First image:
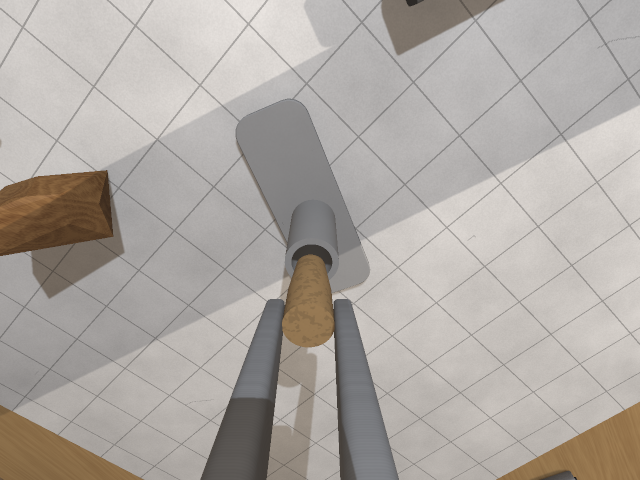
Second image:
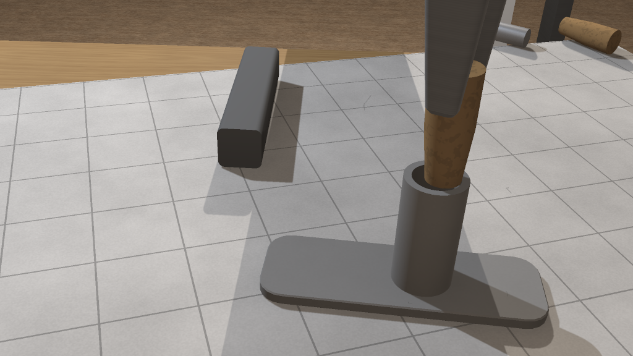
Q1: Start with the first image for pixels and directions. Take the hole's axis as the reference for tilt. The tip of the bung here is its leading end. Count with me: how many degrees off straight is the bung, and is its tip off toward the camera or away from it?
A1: 2 degrees, away from the camera.
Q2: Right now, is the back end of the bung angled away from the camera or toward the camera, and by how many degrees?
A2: Toward the camera, 2 degrees
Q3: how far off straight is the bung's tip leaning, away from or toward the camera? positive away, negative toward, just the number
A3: +2°
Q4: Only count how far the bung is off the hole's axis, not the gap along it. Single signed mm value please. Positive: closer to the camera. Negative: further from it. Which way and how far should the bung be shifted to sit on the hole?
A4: 2.2
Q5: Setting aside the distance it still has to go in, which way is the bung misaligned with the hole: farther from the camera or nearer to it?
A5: Farther
